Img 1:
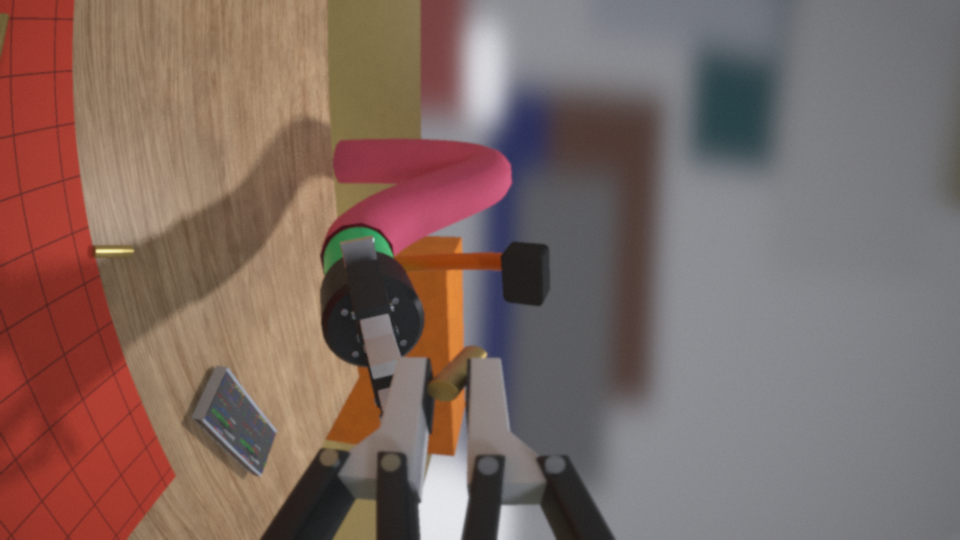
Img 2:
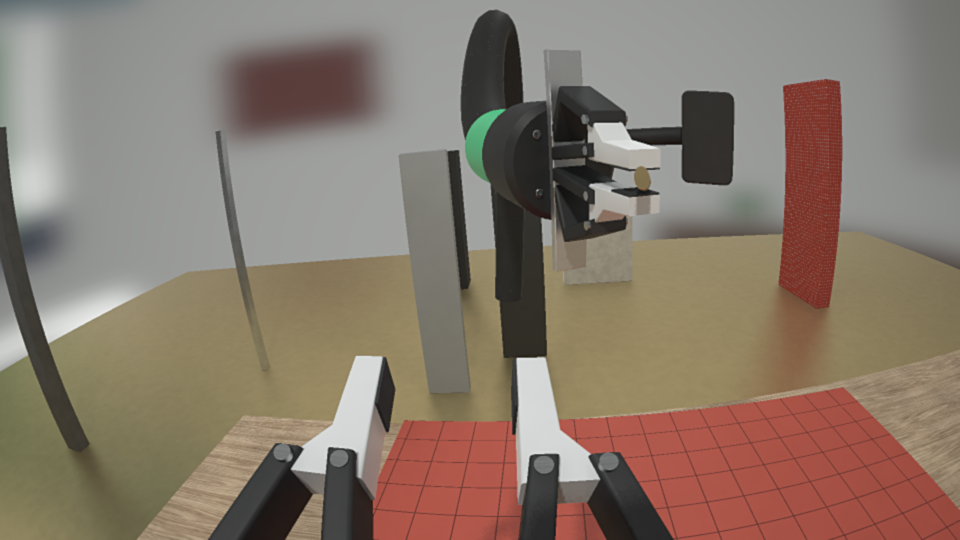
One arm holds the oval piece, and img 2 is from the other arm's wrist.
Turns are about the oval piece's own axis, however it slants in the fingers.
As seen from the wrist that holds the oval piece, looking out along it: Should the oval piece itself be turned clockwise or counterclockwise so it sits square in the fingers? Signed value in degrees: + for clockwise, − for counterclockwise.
-6
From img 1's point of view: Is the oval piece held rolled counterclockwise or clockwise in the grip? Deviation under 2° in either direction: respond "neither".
Clockwise
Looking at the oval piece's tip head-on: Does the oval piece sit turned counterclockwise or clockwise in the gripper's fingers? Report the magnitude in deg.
6° counterclockwise
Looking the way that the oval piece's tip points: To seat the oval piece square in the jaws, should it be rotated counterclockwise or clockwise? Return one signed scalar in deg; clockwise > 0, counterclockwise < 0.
-6
